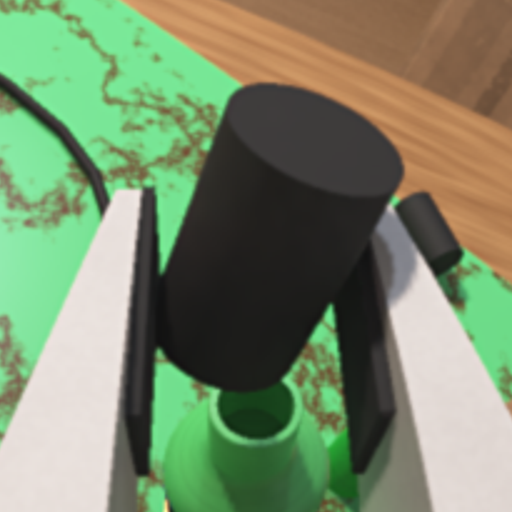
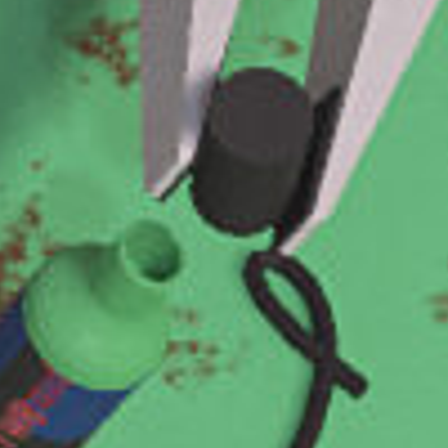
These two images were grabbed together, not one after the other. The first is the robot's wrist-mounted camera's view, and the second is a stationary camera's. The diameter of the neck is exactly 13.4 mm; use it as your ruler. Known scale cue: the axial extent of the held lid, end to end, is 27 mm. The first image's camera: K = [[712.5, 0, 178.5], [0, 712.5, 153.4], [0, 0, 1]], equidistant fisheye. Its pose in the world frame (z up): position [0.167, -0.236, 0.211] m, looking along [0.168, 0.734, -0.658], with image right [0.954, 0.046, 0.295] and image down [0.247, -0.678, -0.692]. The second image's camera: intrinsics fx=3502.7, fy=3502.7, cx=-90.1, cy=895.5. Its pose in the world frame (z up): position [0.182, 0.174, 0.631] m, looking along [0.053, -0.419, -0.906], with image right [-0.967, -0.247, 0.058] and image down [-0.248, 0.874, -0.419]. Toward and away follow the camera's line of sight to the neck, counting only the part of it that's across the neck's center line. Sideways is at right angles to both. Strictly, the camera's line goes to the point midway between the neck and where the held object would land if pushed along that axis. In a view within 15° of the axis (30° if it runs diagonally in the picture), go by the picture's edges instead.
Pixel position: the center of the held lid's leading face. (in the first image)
x=223, y=331

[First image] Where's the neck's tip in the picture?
x=256, y=404

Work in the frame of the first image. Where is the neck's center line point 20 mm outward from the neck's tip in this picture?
x=267, y=326

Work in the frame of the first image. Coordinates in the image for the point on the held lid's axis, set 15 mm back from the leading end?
x=271, y=232

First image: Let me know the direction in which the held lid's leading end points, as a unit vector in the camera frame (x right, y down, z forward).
[-0.28, 0.80, 0.53]

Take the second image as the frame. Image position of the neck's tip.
x=153, y=253

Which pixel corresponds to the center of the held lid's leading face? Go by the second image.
x=239, y=191

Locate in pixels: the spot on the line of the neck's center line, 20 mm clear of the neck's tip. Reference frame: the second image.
x=203, y=196

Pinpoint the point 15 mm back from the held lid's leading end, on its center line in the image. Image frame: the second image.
x=251, y=149

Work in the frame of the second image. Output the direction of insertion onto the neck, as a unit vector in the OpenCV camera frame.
[-0.36, 0.32, 0.88]

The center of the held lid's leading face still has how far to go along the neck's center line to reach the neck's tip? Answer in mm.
22 mm

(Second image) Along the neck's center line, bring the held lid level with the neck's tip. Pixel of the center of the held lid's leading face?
x=182, y=254

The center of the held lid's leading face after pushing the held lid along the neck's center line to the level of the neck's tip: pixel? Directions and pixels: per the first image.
x=218, y=419

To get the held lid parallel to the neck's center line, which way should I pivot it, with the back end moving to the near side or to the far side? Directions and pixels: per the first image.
Near side

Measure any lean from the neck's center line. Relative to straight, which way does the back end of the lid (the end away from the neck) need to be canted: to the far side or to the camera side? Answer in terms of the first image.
Camera side

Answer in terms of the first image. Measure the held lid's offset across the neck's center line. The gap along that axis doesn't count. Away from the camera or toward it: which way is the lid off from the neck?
toward

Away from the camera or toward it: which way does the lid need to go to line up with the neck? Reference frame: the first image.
away

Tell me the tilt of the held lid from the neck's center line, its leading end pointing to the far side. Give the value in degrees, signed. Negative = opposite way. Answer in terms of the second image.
15
